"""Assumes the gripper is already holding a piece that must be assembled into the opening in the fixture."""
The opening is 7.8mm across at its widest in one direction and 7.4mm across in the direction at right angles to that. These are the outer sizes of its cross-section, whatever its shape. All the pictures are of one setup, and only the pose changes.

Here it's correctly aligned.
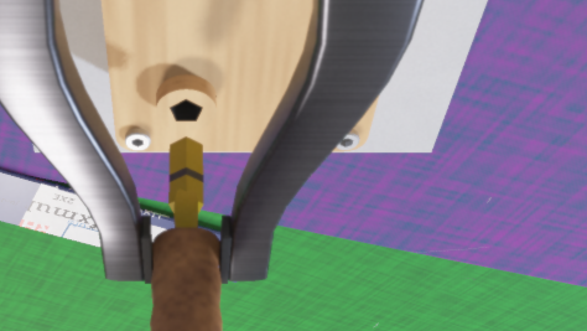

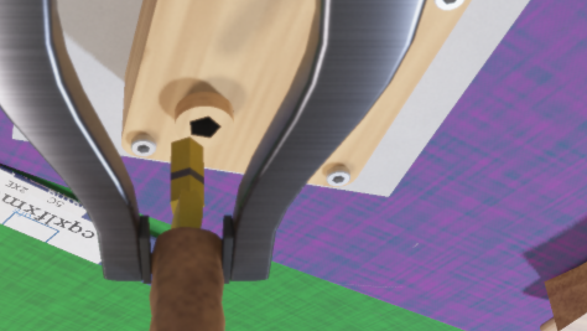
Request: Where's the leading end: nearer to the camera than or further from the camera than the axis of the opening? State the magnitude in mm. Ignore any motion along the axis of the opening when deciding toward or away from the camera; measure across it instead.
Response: 4.6 mm nearer

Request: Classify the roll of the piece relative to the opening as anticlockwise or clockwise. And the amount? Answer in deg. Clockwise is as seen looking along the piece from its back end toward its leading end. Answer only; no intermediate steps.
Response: 2° anticlockwise

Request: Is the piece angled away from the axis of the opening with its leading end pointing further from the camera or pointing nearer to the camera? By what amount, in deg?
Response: 0°

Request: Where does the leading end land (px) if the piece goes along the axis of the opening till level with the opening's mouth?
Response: [186, 113]

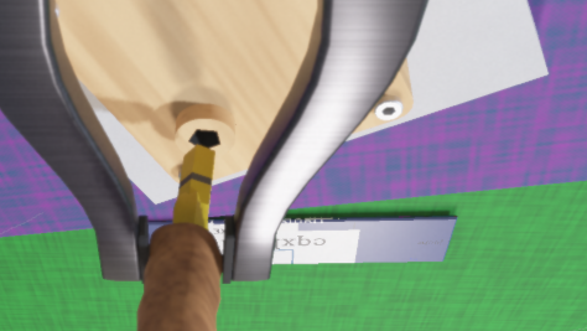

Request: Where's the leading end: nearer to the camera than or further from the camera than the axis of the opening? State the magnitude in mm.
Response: 1.5 mm nearer

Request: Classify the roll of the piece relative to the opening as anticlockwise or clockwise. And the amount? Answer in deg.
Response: 14° clockwise

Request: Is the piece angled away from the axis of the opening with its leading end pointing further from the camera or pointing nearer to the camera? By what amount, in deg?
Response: 6° further

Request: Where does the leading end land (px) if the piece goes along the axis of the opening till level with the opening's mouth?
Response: [201, 135]

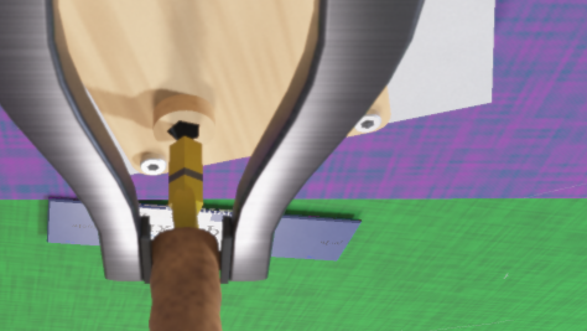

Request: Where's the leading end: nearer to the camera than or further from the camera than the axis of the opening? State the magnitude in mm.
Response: 1.8 mm further

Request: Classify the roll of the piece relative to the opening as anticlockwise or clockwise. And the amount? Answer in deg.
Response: 11° clockwise

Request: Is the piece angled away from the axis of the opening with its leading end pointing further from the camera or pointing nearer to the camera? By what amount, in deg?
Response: 3° further

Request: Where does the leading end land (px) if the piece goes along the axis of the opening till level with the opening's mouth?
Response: [185, 136]

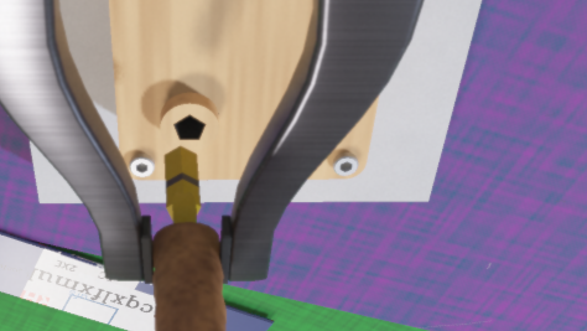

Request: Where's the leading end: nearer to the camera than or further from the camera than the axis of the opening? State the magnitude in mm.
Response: 0.6 mm nearer

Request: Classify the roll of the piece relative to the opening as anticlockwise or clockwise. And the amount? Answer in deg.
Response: 0°

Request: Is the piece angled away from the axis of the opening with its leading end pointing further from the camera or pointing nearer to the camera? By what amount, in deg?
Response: 5° nearer

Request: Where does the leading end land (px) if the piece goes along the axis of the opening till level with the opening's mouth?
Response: [180, 126]

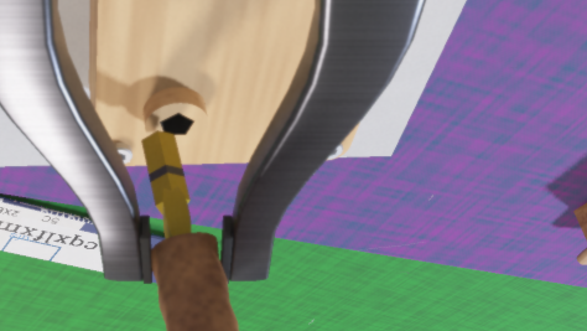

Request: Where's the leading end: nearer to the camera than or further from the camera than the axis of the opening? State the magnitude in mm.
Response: 0.4 mm further

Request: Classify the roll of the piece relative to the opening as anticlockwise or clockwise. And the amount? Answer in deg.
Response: 6° anticlockwise

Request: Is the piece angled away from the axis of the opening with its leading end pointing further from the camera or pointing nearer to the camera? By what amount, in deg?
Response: 7° nearer

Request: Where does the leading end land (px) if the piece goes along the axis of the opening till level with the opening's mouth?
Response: [156, 129]

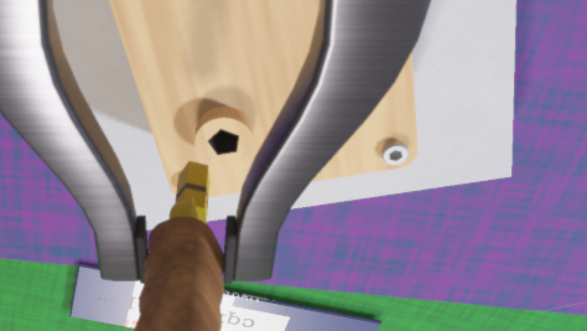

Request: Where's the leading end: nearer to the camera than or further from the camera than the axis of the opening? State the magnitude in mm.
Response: 1.9 mm further

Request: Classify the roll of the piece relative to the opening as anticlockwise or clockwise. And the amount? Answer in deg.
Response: 9° anticlockwise

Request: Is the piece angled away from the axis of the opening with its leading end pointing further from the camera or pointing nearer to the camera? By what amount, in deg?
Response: 3° further

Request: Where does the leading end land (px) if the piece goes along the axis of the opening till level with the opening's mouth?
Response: [197, 147]

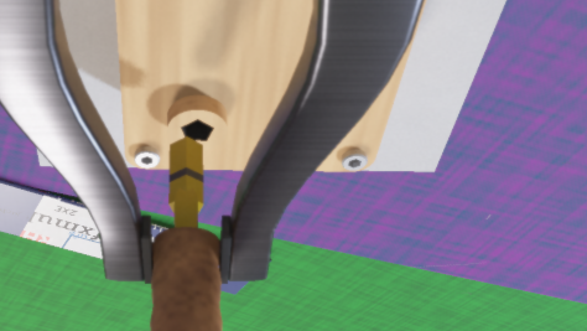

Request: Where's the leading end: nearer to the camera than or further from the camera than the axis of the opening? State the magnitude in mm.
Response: 3.0 mm nearer

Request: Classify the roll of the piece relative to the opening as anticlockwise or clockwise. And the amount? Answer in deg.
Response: 1° anticlockwise

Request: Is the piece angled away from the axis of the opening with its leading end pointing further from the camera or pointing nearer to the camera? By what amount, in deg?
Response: 0°

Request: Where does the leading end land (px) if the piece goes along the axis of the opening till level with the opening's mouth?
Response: [186, 122]
